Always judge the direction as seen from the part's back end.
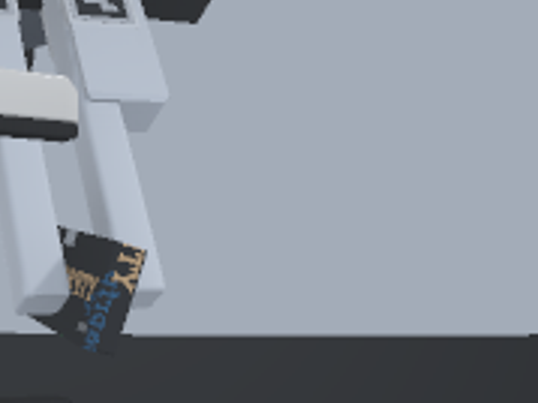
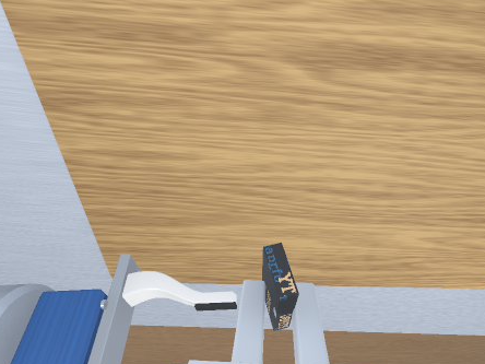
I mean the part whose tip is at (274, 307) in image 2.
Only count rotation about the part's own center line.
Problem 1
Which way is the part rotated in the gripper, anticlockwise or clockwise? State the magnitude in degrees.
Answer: 18° anticlockwise
